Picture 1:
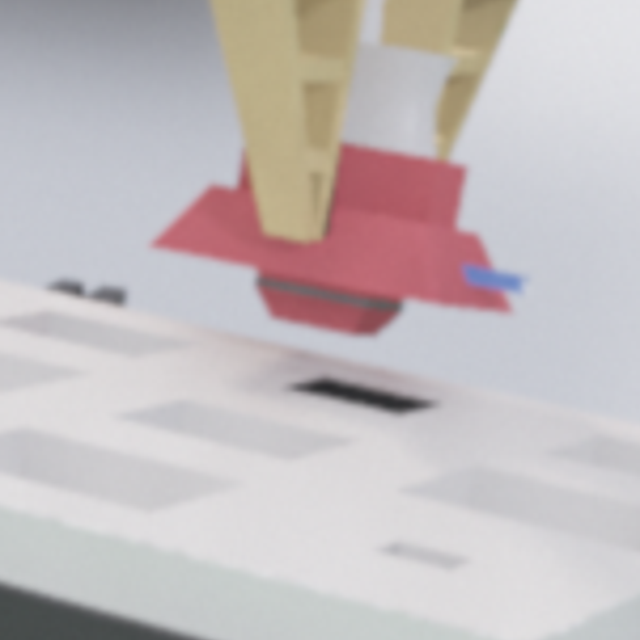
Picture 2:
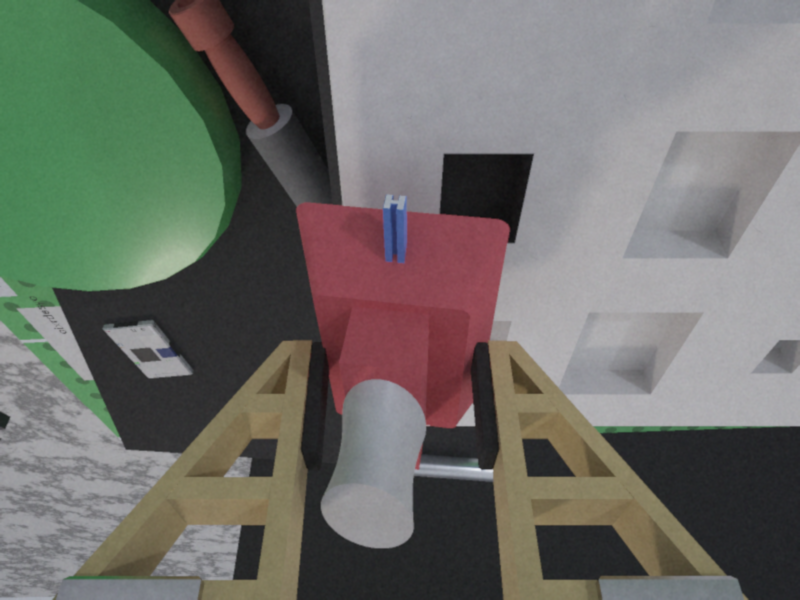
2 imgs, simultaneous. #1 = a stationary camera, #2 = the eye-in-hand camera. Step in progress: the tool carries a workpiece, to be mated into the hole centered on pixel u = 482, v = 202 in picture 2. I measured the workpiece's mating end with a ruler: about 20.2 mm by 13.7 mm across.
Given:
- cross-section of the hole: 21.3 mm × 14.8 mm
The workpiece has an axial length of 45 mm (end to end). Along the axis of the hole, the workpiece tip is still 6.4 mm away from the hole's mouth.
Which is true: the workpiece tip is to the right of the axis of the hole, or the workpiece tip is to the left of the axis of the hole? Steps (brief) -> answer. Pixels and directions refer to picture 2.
Tip at [408, 283], hole at [482, 202]
Gap along the axis ≈ 6.4 mm
Pushed straight in, it lands at [408, 258]
Its miss has a component of 76.8 px to the left
Scale that way ≈ 5.39 px/mm
Offset = 76.8 / 5.39 = 14.2 mm
Final answer: left
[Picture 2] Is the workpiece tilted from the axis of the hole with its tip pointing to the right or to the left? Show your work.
Tip at [408, 283]
30 mm back along its center line: [383, 427]
If it were straight, that would be at [410, 428]
The difference has a component of 26.6 px to the left
At about 6.26 px/mm, that's 26.6 / 6.26 = 4.2 mm
Its tail end leans asin(4.2 / 30) = 8° that way, so its tip points to the right
Final answer: right
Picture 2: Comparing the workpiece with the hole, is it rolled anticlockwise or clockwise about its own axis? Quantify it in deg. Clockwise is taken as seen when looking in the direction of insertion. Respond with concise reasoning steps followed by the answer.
Across its tip, its midline runs from [383, 281] to [433, 286]
Matched to the hole, that would run from [383, 280] to [433, 286]
So it's rolled about 1° anticlockwise
Final answer: anticlockwise, 1°
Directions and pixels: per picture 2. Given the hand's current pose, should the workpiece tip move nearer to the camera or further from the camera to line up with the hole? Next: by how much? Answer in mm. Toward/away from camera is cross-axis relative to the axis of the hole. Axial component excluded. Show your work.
Picture 2: tip at [408, 283], hole at [482, 202]
Picture 1: tip at [323, 328], hole at [362, 395]
Let g be the gap along the axis, d the offset away from picture 2's camera, and s the offset to the right in picture 2
s ≈ -14.2 mm
In picture 2 it looks 13.2 mm out along the axis: 0.68 g + 0.73 d + 0.07 s = 13.2
In picture 1 it looks 9.8 mm out along the axis: 0.98 g + 0.07 d - 0.19 s = 9.8
Solving: g = 6.3 mm, d = 13.6 mm
Final answer: nearer, 13.6 mm
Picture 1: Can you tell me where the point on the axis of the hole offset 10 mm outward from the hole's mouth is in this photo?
[370, 332]
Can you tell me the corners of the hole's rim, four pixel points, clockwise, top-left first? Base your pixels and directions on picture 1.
[279, 387], [324, 376], [444, 404], [401, 416]
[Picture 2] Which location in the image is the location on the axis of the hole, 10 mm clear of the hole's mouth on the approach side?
[487, 243]
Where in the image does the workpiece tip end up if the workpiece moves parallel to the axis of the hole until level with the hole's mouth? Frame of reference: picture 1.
[318, 367]
